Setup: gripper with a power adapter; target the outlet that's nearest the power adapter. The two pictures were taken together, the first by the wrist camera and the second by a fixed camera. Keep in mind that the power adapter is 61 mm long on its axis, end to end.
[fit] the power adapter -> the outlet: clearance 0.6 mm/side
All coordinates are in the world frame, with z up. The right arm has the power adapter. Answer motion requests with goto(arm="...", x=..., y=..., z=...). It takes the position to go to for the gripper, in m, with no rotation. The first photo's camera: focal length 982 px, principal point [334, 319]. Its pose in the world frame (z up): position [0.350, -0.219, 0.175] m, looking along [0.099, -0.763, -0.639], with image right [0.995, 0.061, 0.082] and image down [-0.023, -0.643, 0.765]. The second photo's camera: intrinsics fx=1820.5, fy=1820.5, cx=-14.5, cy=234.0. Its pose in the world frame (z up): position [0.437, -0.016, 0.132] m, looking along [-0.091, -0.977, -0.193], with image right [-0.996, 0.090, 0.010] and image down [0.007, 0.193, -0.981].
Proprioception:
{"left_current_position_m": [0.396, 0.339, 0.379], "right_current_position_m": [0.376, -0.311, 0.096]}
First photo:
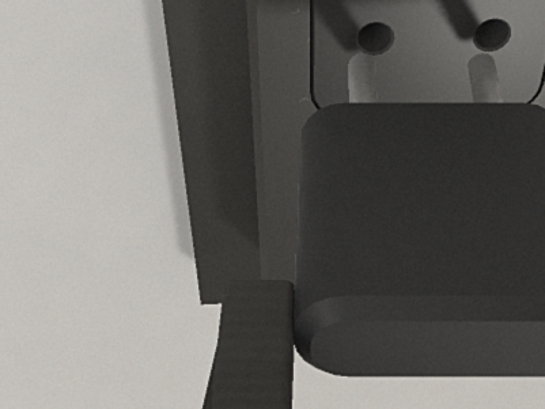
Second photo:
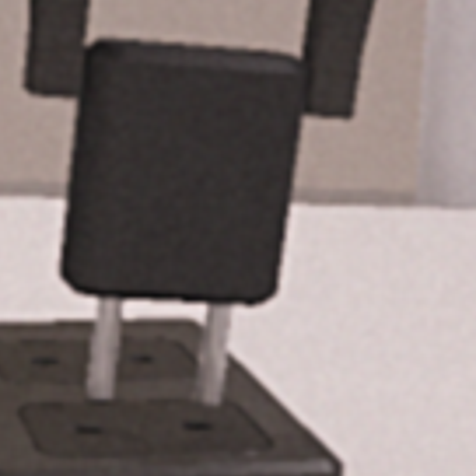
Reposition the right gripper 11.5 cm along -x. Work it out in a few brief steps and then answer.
Now at [0.376, -0.311, 0.096]
Move by [-0.115, 0.000, 0.000]
x: 0.376 - 0.115 = 0.261
y: -0.311 + 0.000 = -0.311
z: 0.096 + 0.000 = 0.096
=> goto(arm="right", x=0.261, y=-0.311, z=0.096)
